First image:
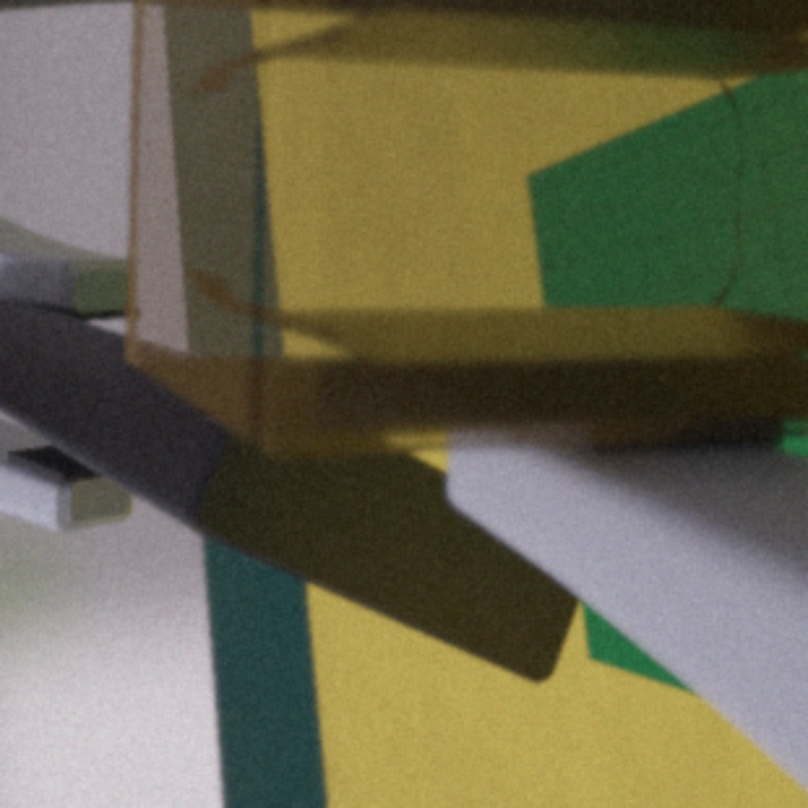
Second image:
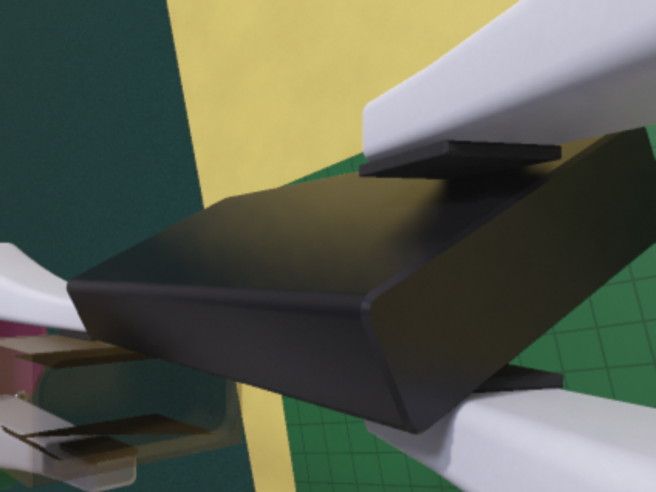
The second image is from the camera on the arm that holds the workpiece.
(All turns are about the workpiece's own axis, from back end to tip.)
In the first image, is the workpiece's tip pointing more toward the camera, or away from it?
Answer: toward
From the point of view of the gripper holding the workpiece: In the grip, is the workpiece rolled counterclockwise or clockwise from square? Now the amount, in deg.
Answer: 26.4° counterclockwise
